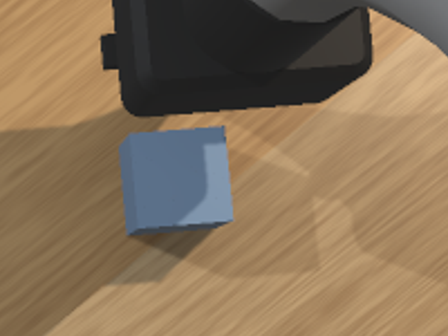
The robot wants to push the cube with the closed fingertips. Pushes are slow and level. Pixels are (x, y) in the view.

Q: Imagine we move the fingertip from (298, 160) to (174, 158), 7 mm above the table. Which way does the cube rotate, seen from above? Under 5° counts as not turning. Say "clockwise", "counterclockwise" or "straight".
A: counterclockwise
